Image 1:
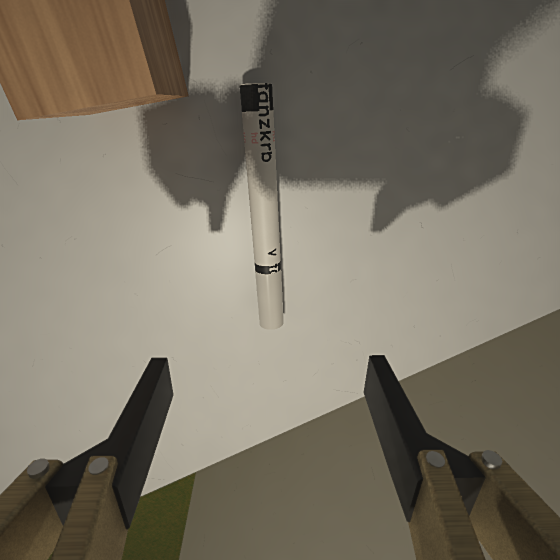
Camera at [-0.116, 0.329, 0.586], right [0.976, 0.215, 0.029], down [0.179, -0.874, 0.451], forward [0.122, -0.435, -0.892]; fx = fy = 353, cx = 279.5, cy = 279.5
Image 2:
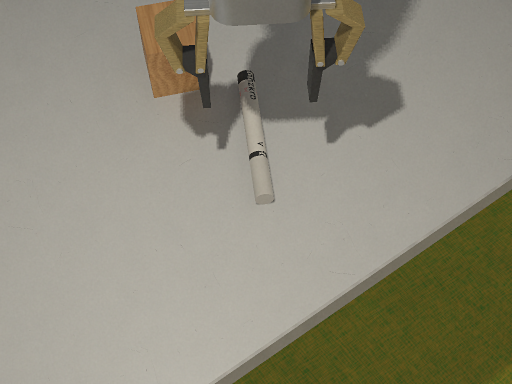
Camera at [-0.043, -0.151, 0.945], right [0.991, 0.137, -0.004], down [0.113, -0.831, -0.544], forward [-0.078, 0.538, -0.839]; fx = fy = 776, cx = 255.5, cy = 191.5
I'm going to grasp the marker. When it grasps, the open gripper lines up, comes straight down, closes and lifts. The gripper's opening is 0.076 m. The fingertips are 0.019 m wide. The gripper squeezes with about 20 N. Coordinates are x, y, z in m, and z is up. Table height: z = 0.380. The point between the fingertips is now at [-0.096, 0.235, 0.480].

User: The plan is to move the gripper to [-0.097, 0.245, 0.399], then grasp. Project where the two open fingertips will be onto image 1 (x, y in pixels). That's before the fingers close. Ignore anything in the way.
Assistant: [205, 266] and [335, 266]

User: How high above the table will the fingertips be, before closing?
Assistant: 0.019 m

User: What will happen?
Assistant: The fingers miss it, and close on air.
